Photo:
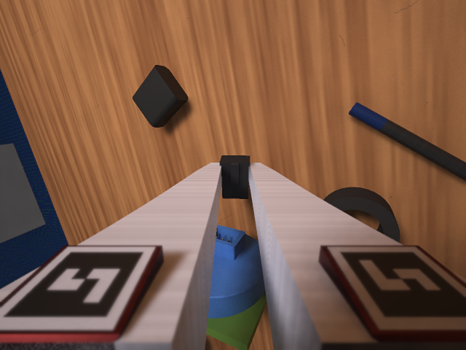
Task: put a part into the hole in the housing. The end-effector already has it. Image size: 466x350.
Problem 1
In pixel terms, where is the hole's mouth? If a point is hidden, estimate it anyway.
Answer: [224, 234]
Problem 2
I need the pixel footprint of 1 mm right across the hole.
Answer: 1.6
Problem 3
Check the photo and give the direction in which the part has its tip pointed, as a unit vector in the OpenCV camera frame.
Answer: [0.01, 0.90, 0.44]
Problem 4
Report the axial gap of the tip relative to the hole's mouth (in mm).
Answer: 23.7 mm
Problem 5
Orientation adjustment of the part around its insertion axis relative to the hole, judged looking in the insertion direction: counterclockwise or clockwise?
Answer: clockwise
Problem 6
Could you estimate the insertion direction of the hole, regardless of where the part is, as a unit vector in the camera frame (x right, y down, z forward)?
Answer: [0.00, 0.95, 0.32]
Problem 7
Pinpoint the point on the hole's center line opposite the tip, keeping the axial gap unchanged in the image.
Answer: [223, 199]
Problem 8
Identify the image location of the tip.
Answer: [235, 194]
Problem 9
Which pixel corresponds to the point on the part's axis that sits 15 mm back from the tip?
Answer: [235, 172]
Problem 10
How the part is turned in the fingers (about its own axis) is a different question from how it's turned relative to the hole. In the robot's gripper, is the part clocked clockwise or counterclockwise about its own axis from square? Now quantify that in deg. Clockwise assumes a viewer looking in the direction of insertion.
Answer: clockwise, 4 degrees
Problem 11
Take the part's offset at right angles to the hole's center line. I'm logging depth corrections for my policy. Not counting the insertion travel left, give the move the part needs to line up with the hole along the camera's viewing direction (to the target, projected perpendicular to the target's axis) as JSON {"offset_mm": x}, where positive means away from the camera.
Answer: {"offset_mm": -7.8}
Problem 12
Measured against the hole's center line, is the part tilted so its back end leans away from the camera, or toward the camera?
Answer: toward
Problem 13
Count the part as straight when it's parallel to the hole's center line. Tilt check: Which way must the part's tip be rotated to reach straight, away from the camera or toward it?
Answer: The tip must be rotated 7° toward the camera.
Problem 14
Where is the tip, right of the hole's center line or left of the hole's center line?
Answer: right
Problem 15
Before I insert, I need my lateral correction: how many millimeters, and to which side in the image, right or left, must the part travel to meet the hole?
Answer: 7.3 mm, left
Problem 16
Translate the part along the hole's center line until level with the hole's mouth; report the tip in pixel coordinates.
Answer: [235, 227]
